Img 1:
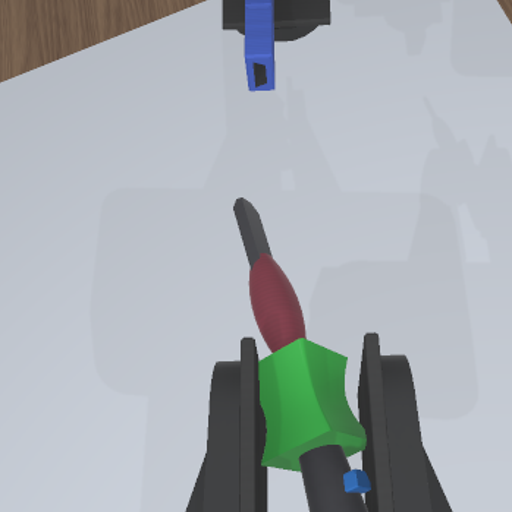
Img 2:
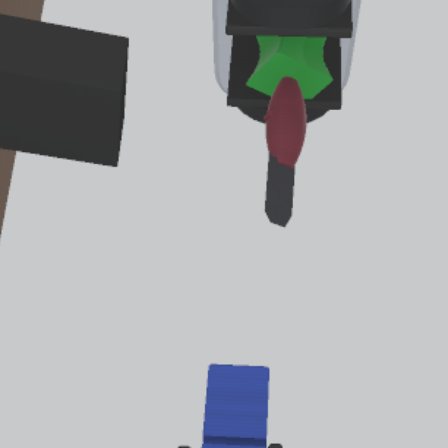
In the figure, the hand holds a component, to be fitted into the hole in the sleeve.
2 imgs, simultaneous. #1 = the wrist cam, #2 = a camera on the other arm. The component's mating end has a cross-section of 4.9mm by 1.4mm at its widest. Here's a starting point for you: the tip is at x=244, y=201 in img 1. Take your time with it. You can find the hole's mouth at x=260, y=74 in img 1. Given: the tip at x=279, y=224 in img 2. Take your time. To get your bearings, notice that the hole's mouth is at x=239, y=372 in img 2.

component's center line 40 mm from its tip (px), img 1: x=325, y=468
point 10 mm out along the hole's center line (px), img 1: x=260, y=120
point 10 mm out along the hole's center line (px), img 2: x=242, y=312
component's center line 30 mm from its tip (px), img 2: x=290, y=64
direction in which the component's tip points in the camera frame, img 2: [-0.08, 0.96, -0.25]
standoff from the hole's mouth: 29 mm
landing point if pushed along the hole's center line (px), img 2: x=273, y=381
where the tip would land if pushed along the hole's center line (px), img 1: x=245, y=53
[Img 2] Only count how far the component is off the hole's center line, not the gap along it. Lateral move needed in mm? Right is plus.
-5 mm
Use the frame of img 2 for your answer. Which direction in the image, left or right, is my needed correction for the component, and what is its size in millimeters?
Left, 5 mm
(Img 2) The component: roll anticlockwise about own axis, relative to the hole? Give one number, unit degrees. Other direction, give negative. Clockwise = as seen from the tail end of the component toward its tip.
32
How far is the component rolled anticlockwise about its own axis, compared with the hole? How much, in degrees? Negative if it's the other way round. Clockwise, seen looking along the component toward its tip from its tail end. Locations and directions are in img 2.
32
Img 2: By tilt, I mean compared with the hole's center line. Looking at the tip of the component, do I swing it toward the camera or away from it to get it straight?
Toward
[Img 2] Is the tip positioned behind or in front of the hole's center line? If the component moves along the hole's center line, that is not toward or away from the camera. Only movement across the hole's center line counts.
behind
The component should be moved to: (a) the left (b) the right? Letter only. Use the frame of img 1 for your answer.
b
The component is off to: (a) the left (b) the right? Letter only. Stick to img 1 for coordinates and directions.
a
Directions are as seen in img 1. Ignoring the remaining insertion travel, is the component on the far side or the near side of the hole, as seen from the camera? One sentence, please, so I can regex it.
It is on the near side.
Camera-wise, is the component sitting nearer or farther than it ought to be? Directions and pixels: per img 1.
nearer
